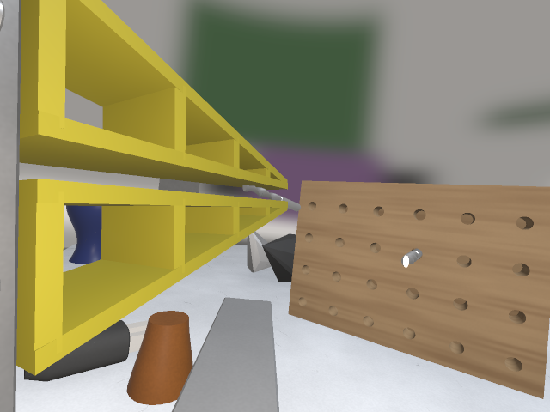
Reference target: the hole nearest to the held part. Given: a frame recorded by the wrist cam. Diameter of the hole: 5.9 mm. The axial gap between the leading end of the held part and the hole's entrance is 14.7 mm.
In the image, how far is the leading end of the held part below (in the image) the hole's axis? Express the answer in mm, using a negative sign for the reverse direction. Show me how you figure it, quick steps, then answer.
Leading end at (297, 207), hole at (312, 206)
Gap along the axis ≈ 14.7 mm
Pushed straight in, it lands at (307, 209)
Its miss has a component of 3.7 px toward the bottom of the picture
Scale that way ≈ 1.52 px/mm
Offset = 3.7 / 1.52 = 2.4 mm
Final answer: 2.4

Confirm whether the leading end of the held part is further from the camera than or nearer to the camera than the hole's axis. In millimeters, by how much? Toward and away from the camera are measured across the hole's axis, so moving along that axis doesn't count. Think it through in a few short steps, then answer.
Leading end at (297, 207), hole at (312, 206)
Gap along the axis ≈ 14.7 mm
Pushed straight in, it lands at (307, 209)
Its miss has a component of 3.6 px further from the camera
Scale that way ≈ 1.38 px/mm
Offset = 3.6 / 1.38 = 2.6 mm
Final answer: 2.6 mm further

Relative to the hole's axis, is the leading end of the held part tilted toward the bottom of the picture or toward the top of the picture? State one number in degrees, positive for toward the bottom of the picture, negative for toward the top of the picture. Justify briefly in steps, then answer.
Leading end at (297, 207)
50 mm back along its center line: (251, 188)
If it were straight, that would be at (246, 199)
The difference has a component of 11.7 px toward the top of the picture
At about 2.17 px/mm, that's 11.7 / 2.17 = 5.4 mm
Its rear end leans asin(5.4 / 50) = 6° that way, so its leading end points toward the bottom of the picture
Final answer: 6

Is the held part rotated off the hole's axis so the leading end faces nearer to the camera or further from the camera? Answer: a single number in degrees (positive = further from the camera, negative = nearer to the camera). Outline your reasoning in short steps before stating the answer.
Leading end at (297, 207)
50 mm back along its center line: (251, 188)
If it were straight, that would be at (246, 199)
The difference has a component of 1.8 px nearer to the camera
At about 1.71 px/mm, that's 1.8 / 1.71 = 1.1 mm
Its rear end leans asin(1.1 / 50) = 1° that way, so its leading end points further from the camera
Final answer: 1

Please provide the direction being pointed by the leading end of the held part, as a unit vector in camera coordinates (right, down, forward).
[0.50, 0.18, 0.85]

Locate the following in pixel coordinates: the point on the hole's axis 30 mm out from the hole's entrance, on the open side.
(289, 202)

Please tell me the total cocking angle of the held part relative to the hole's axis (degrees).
6
